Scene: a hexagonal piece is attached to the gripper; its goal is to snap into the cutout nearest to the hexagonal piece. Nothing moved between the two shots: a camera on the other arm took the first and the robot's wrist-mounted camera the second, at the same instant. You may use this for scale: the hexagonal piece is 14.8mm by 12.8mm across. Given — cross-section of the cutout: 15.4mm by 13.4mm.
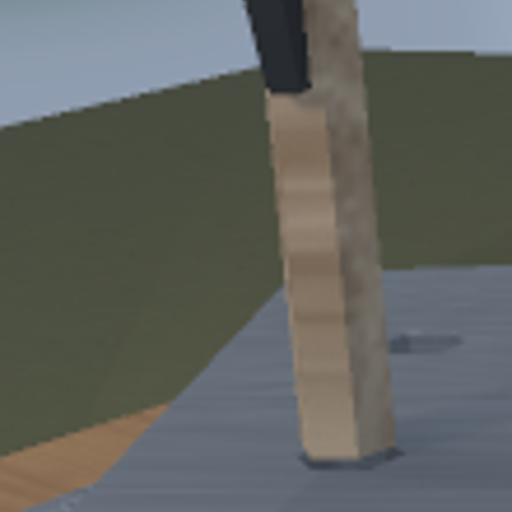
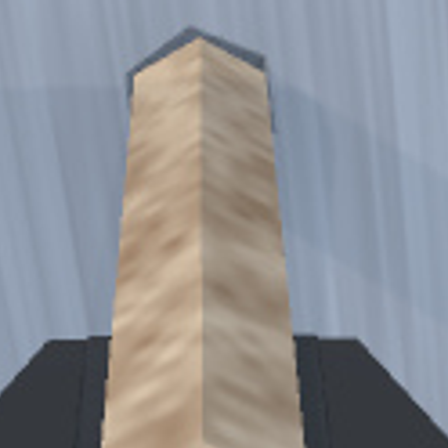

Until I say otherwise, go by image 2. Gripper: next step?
Turn the hexagonal piece 7° counterclockwise, as seen from its rear end. Then slide it straight in.
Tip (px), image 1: (348, 444)
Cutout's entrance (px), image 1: (350, 454)
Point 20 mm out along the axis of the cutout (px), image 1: (337, 323)
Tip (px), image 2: (200, 109)
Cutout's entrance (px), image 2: (200, 104)
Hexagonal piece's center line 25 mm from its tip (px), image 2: (201, 210)
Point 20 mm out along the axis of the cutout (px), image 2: (201, 181)
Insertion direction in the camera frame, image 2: [0.02, -0.46, 0.89]
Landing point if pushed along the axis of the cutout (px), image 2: (200, 104)
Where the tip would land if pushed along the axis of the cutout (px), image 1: (349, 454)
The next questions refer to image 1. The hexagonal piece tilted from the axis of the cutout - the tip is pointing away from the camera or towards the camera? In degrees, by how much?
0°
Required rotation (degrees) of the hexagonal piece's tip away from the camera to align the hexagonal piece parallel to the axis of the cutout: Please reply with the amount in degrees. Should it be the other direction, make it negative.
0
